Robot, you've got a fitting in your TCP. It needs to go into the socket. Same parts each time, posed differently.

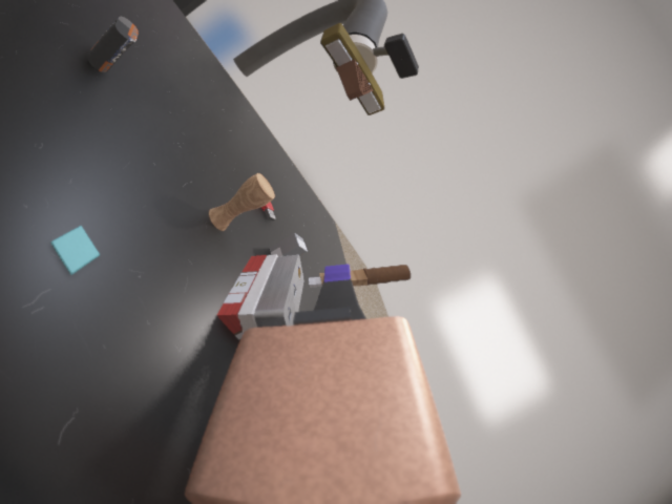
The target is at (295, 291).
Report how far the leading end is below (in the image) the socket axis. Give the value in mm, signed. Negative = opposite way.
-5
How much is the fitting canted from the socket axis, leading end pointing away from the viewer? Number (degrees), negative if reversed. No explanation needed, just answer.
-10.3
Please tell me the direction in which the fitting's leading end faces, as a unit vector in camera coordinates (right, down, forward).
[-0.99, 0.09, -0.14]
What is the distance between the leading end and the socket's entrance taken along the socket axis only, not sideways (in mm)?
10 mm

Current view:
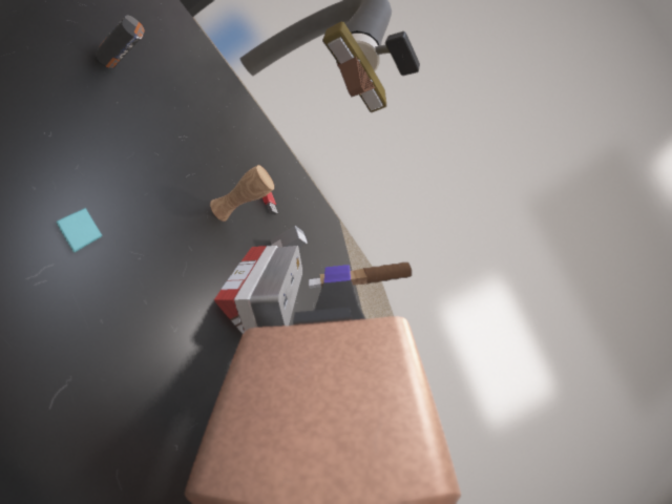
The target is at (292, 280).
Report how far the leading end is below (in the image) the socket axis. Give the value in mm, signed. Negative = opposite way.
3
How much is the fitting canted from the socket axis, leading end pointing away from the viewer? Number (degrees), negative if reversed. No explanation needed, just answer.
-5.8
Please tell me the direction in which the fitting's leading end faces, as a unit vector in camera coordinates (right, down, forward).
[-0.99, 0.14, -0.04]
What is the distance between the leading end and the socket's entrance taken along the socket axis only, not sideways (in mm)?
12 mm

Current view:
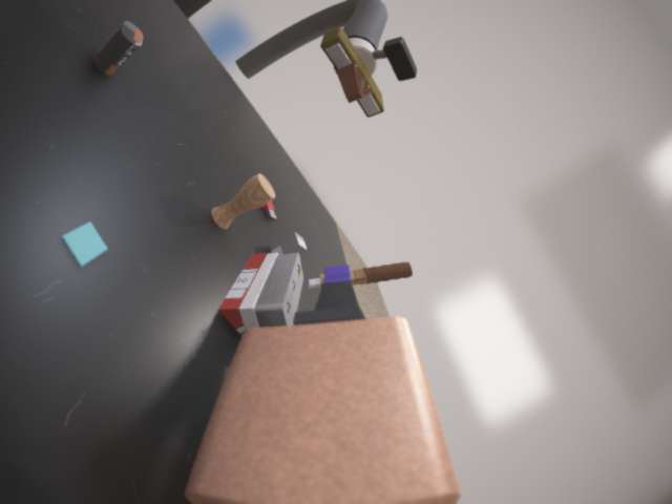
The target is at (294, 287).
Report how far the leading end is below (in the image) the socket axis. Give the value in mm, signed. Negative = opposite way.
-2
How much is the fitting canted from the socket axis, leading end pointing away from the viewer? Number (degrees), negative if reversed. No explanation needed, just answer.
-3.7
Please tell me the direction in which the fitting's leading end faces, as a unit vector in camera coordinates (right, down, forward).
[-0.99, 0.14, -0.02]
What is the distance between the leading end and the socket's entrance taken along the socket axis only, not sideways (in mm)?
11 mm

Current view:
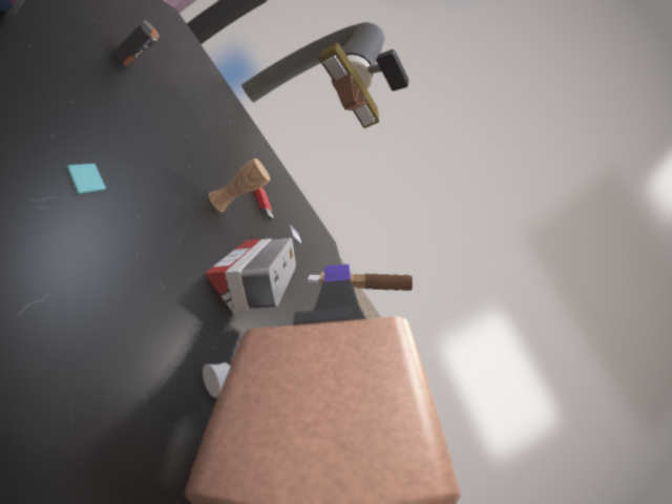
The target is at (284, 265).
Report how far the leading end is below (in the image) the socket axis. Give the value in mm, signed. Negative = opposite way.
11
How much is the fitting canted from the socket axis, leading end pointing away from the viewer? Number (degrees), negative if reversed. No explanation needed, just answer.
2.9
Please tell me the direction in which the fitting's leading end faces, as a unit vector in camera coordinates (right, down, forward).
[-0.99, -0.04, 0.10]
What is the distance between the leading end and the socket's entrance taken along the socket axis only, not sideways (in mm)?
16 mm

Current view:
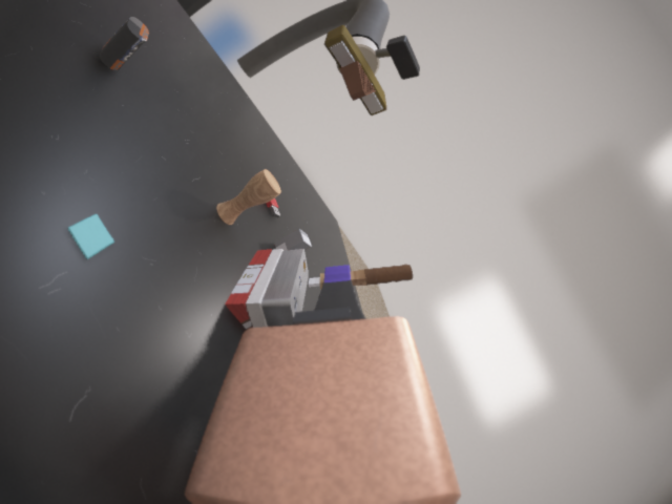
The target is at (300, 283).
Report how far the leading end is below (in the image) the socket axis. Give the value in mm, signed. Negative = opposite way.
0
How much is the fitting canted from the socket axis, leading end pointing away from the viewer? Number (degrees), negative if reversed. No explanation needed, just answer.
0.0
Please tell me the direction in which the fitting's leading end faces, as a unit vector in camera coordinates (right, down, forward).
[-0.99, 0.10, 0.05]
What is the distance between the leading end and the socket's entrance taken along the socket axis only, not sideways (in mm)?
6 mm

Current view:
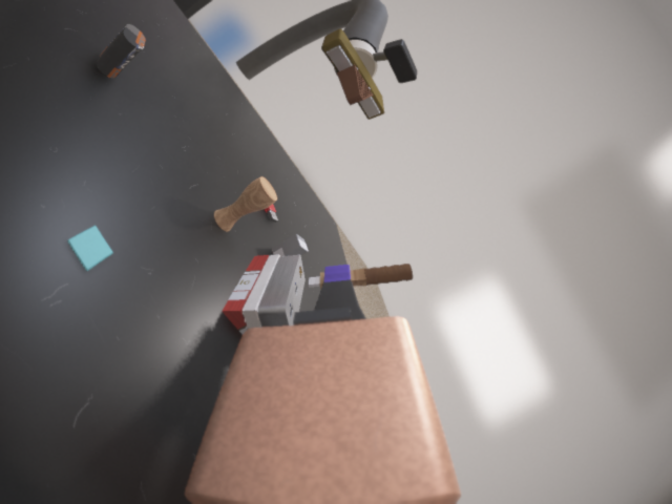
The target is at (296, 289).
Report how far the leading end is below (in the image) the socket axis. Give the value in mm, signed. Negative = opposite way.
-4
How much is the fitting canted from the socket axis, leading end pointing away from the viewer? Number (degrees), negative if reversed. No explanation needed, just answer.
0.0
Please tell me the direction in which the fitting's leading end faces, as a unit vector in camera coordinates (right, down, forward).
[-0.99, 0.10, 0.05]
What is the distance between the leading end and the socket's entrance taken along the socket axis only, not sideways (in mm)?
10 mm

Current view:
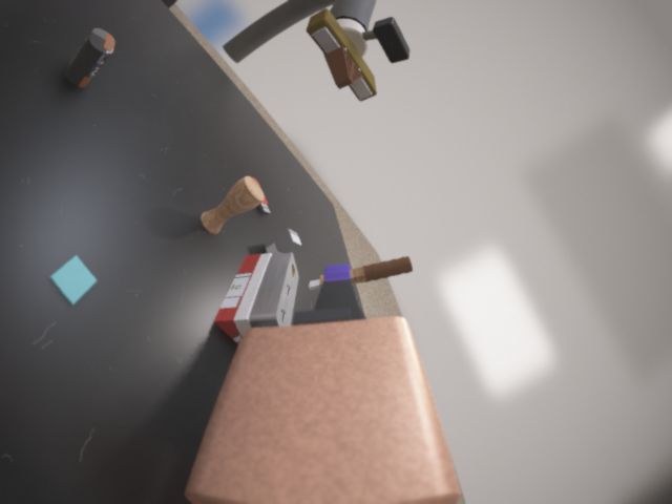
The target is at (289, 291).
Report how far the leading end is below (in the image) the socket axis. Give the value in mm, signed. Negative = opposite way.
-2
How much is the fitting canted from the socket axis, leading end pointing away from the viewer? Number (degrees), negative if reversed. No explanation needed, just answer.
2.5
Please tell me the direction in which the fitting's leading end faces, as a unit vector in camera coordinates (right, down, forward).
[-0.97, 0.22, 0.10]
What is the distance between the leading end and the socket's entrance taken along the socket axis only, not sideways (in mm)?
15 mm

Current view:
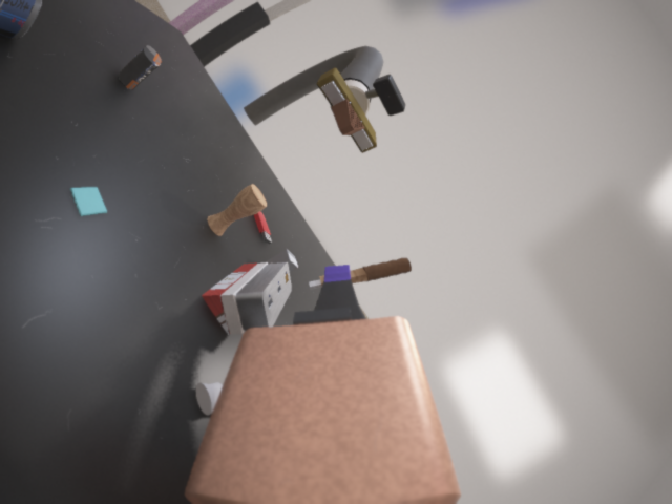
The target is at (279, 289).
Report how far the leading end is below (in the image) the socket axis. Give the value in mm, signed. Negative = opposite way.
-1
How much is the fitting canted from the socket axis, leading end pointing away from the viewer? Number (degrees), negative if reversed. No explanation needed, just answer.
-6.0
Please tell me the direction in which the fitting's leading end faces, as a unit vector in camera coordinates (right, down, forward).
[-0.98, 0.20, -0.07]
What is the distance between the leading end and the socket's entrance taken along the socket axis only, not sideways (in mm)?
23 mm
